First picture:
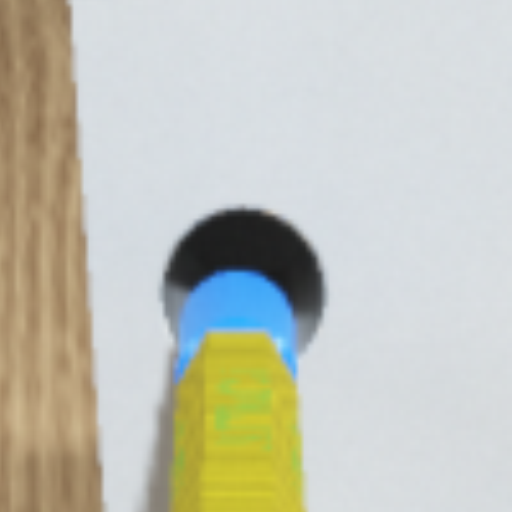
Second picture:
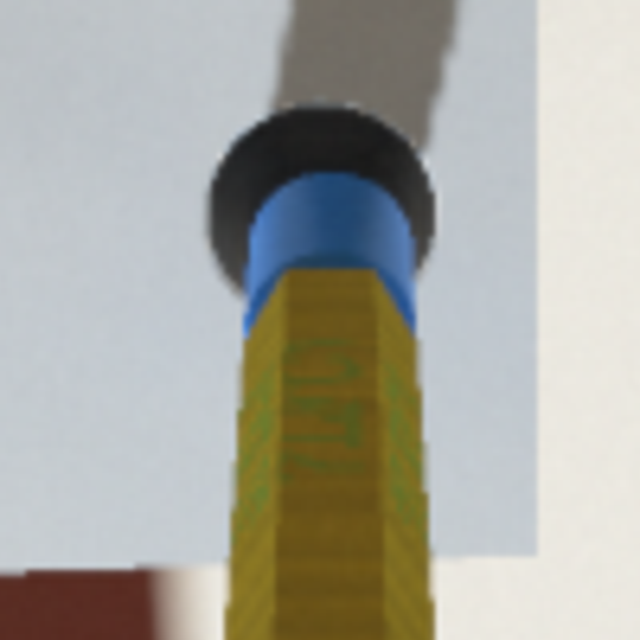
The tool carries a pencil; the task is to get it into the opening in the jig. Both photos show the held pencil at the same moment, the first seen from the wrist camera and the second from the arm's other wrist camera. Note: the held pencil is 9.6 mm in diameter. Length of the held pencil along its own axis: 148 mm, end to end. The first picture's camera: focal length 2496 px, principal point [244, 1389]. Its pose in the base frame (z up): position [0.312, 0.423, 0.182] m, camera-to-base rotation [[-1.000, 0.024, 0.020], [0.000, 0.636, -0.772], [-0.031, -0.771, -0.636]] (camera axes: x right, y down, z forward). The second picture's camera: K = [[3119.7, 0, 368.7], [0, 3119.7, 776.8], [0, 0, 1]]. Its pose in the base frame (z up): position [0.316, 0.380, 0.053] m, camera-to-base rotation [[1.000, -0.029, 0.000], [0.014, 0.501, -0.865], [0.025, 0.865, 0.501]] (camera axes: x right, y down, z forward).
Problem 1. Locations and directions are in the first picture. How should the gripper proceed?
It's lined up and straight, so slide it straight in.
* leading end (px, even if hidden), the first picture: [236, 328]
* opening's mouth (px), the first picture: [243, 297]
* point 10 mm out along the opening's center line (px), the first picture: [243, 333]
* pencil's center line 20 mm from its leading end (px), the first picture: [237, 406]
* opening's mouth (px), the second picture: [321, 217]
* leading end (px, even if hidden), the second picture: [330, 245]
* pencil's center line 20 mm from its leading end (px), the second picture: [330, 378]
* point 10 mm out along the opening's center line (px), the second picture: [321, 277]
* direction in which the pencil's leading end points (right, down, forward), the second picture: [-0.01, -0.50, 0.86]
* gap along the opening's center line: 6.3 mm
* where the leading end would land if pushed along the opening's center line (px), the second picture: [330, 208]
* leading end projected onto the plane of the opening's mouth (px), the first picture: [236, 305]

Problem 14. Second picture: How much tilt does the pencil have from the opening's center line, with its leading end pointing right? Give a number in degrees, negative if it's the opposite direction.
0
